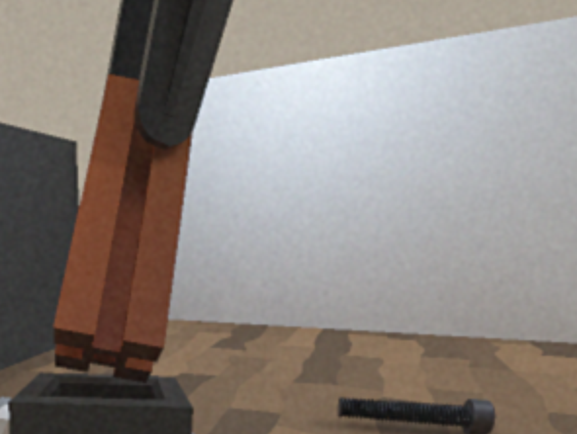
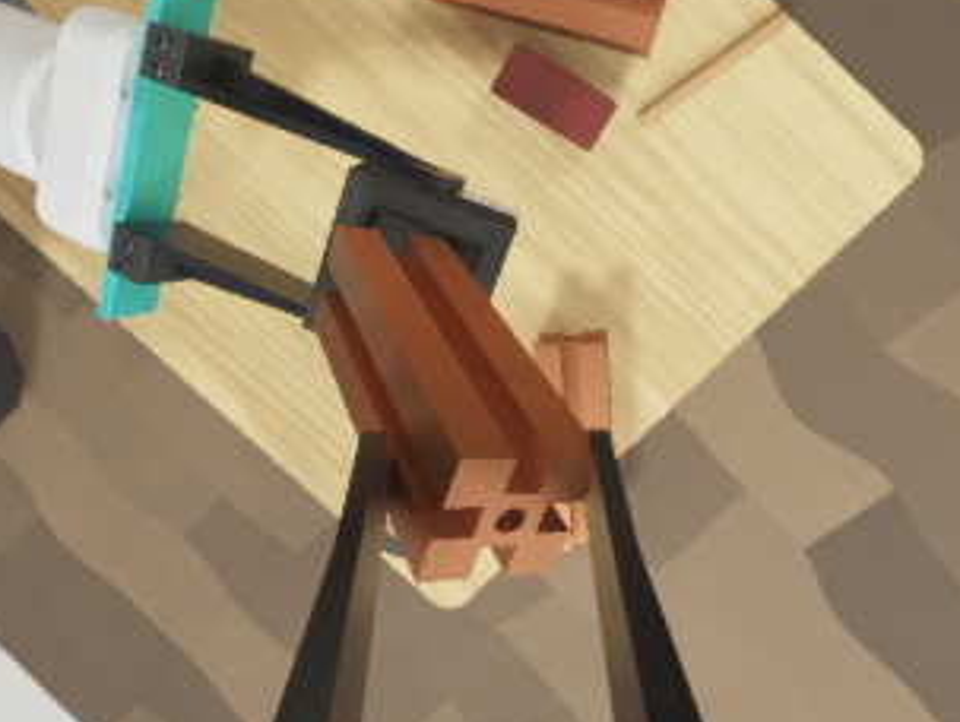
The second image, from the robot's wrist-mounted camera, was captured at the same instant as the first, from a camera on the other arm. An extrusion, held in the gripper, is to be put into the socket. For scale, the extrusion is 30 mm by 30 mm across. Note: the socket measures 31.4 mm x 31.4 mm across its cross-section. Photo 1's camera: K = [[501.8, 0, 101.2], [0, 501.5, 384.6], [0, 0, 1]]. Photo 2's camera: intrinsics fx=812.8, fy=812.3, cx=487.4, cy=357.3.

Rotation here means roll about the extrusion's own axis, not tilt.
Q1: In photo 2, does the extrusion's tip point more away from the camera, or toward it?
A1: away

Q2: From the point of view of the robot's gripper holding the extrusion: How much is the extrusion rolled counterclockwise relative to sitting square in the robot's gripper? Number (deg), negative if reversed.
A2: -19

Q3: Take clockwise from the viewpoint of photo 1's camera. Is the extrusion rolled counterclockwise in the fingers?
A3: yes

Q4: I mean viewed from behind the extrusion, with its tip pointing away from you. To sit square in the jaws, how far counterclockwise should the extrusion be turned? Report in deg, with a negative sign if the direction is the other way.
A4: 19
